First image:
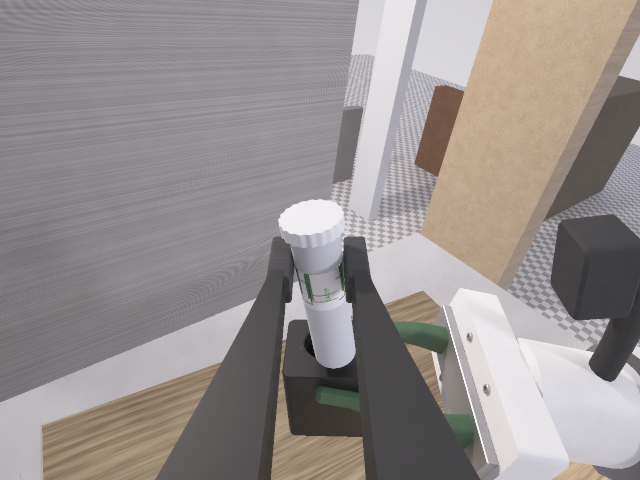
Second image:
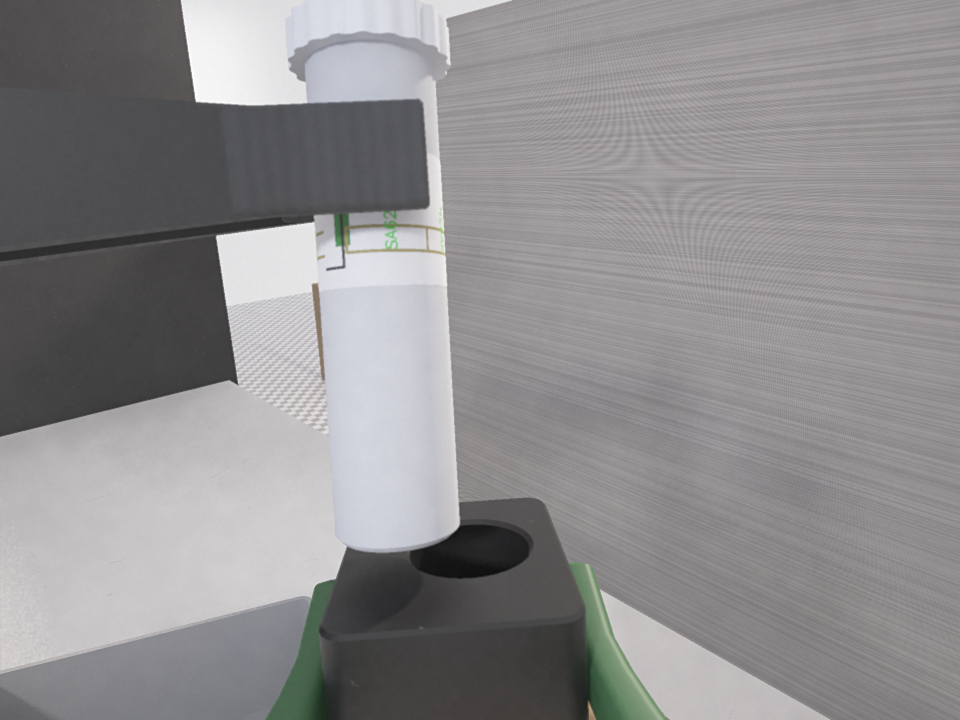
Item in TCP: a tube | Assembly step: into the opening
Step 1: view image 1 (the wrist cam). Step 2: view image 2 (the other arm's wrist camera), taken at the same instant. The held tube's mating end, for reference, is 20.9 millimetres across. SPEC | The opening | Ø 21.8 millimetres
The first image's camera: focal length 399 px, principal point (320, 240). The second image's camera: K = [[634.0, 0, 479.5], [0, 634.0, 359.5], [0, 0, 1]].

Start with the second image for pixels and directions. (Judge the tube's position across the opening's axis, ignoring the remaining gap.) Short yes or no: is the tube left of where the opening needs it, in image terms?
Yes
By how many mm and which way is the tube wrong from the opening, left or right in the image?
12 mm left
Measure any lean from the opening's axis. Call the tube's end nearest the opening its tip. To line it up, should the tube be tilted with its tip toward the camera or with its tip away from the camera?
Tilt it 7° with its tip away from the camera.
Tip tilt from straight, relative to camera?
7° toward the camera.
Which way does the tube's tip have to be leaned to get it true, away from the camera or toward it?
Away
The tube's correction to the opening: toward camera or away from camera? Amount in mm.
Away from camera, 5 mm.
